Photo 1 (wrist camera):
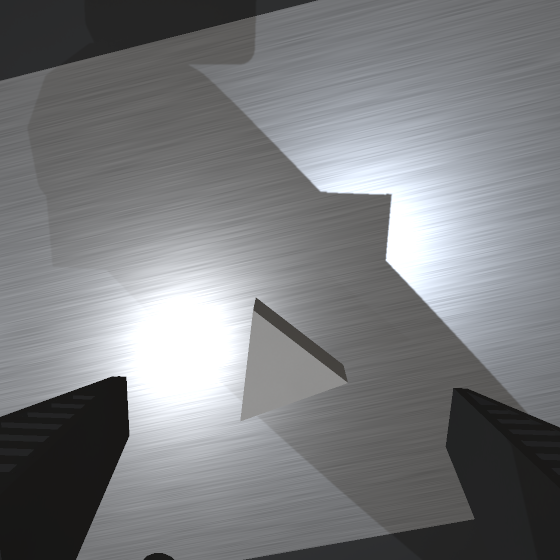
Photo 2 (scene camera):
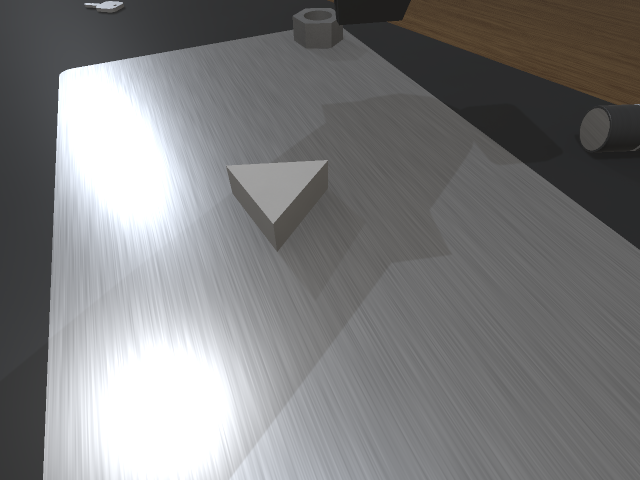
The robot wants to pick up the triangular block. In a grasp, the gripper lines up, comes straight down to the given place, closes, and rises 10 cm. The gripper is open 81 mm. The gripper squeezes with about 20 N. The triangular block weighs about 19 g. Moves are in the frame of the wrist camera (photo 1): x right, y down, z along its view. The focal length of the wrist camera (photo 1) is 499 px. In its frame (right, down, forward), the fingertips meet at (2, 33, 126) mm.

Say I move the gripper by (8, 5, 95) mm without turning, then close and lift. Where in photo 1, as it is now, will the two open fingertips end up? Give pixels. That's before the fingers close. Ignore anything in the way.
(211, 362) and (394, 368)

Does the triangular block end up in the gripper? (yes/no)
yes
